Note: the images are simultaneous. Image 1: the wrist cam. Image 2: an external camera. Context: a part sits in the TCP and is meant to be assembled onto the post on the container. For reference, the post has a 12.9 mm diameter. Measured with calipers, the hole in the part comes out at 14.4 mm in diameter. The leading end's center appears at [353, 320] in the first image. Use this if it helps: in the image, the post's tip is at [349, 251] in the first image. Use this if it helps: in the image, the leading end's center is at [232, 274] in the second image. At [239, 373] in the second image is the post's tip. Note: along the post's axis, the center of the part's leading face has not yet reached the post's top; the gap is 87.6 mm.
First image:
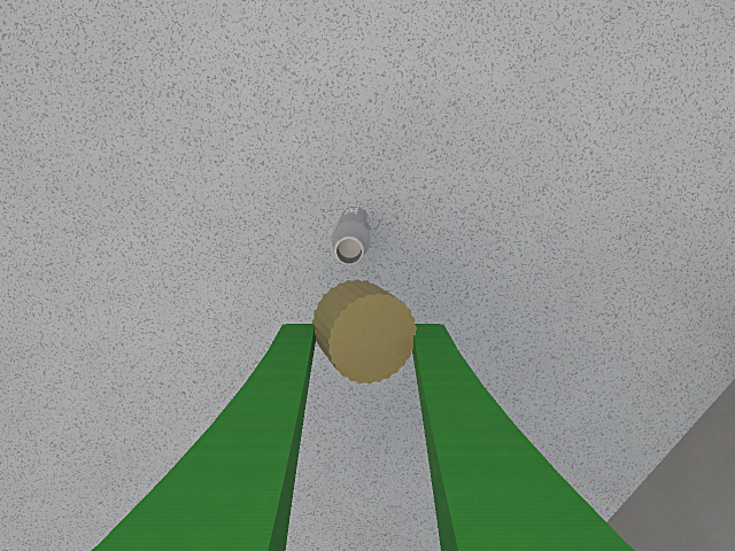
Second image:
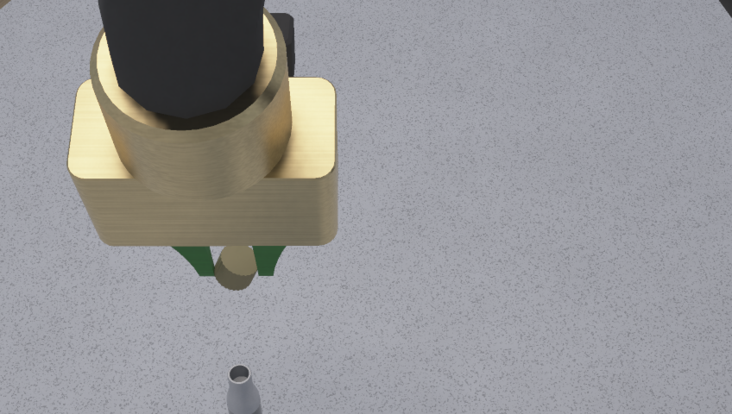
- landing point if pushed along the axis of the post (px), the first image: [358, 247]
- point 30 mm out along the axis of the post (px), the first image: [346, 268]
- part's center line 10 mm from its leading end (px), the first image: [369, 335]
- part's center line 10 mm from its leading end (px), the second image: [238, 262]
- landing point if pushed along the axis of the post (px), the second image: [247, 370]
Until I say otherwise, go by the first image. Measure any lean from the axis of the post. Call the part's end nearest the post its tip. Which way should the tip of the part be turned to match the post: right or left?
Right
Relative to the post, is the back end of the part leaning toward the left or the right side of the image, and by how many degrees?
Toward the right side, 21 degrees
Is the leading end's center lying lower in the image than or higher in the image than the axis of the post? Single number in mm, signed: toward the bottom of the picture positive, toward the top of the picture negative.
-2
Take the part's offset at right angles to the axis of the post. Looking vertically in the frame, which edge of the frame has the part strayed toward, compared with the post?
The top edge
